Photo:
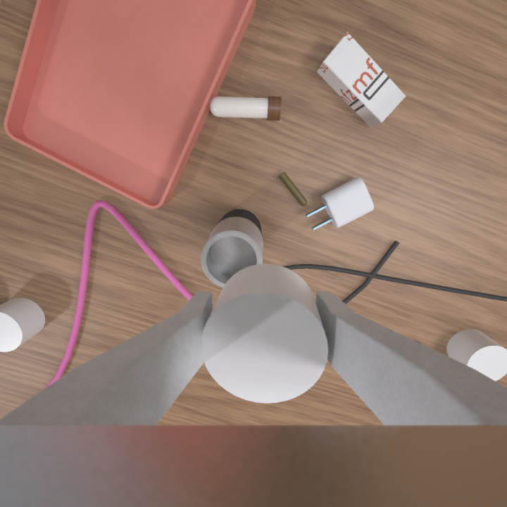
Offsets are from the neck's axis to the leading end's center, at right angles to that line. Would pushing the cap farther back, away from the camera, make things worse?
Yes
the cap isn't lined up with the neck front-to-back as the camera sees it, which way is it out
back, away from the camera
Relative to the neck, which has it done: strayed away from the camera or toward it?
away
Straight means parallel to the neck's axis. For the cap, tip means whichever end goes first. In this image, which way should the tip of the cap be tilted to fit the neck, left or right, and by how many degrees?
Left, 5 degrees
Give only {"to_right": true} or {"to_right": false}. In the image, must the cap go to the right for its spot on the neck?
{"to_right": false}
